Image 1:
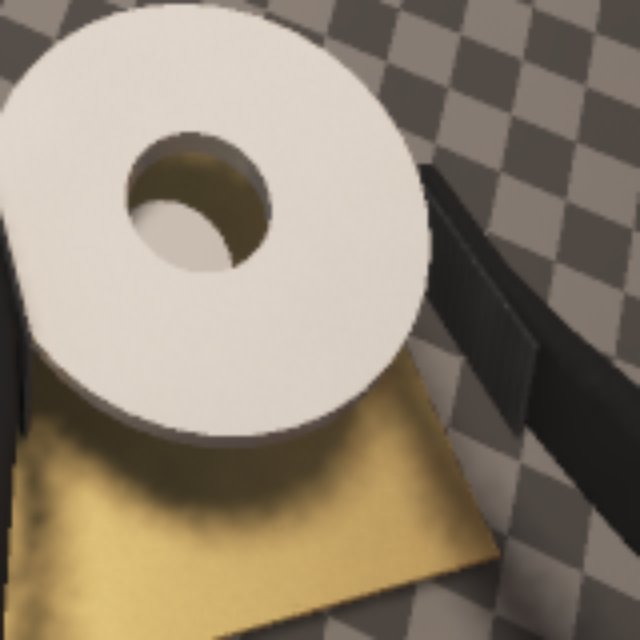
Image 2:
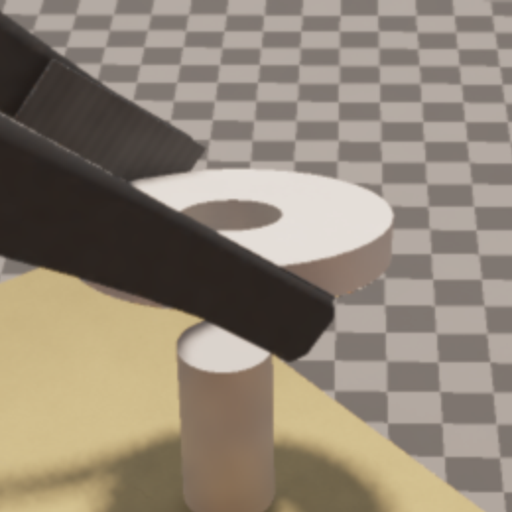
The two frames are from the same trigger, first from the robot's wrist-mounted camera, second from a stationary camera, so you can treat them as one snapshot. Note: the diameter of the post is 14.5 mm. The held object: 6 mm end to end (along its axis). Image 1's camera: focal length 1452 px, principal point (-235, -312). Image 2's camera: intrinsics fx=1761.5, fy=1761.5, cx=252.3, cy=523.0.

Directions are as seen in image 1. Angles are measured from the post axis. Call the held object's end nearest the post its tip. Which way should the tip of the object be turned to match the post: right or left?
Left

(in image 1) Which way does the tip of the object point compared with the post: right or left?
Right

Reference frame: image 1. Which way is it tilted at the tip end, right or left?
right

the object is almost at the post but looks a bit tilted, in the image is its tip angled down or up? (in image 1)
its tip is angled down.

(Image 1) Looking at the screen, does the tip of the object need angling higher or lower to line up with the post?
Higher

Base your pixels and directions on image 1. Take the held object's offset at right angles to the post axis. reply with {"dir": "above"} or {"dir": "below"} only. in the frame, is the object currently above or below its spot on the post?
{"dir": "above"}

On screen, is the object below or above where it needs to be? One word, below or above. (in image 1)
above

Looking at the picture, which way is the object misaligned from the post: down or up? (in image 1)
Up
